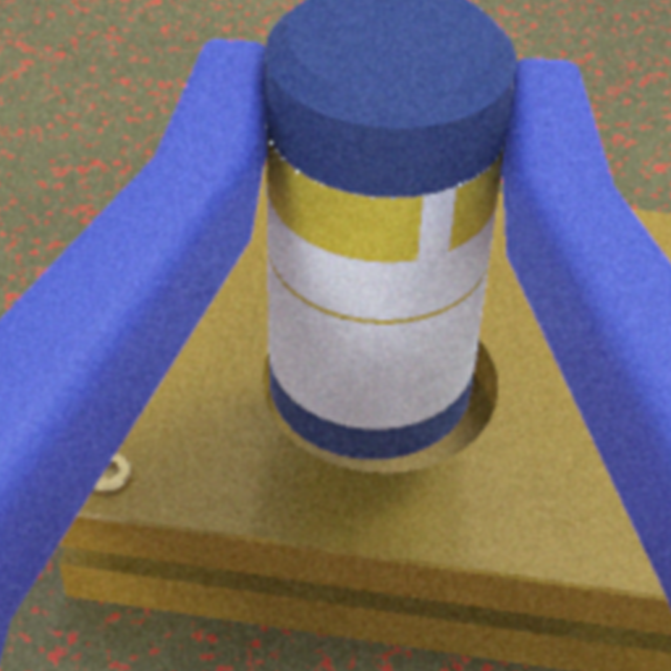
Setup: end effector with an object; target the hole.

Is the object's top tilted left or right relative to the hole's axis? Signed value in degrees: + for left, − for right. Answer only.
0
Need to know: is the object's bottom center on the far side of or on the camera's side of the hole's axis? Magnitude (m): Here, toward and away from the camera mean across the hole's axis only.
0.0097 m to the camera's side
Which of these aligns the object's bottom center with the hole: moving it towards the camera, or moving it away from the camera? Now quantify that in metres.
0.0097 m away
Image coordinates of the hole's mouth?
(380, 377)
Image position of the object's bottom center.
(369, 391)
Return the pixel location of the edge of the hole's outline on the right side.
(498, 386)
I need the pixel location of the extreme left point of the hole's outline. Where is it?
(263, 369)
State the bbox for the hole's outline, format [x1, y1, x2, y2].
[262, 295, 498, 472]
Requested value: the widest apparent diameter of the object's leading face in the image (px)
164
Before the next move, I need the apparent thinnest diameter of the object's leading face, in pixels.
124
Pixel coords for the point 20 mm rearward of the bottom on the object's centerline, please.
(377, 268)
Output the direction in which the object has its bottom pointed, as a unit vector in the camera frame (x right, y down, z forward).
[-0.04, 0.74, 0.68]
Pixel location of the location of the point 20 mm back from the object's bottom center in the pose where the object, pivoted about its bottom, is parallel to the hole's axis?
(377, 268)
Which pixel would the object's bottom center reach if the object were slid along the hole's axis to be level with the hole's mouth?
(366, 436)
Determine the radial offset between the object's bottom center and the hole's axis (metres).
0.0097
